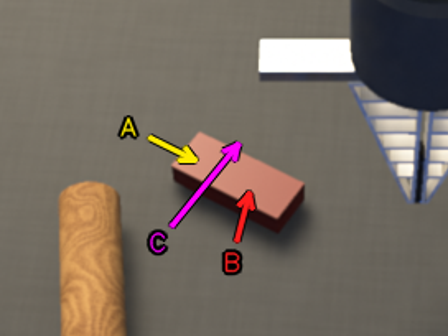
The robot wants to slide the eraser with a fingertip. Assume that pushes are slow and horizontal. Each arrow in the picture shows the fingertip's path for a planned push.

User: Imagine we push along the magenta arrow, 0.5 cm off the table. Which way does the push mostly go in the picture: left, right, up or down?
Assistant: up

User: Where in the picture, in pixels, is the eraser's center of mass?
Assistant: (238, 182)

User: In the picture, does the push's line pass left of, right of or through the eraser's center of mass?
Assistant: Left of it

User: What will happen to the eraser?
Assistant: It slides, and turns clockwise by about 55° (seen from above).
